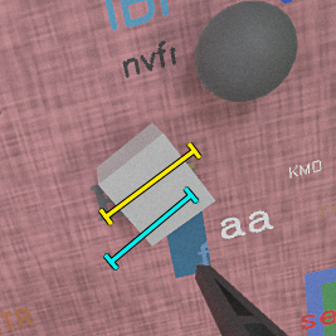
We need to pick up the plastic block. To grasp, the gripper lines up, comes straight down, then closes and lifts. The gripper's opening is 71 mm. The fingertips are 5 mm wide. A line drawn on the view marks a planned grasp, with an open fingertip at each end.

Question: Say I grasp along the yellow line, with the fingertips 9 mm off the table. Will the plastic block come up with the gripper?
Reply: Yes.
